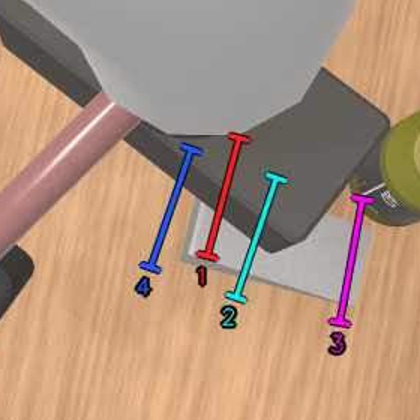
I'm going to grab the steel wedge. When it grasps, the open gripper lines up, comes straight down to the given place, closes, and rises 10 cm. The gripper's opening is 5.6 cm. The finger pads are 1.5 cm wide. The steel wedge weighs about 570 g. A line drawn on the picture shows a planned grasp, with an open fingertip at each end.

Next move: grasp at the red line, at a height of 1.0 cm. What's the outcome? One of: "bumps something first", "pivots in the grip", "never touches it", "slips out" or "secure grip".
bumps something first
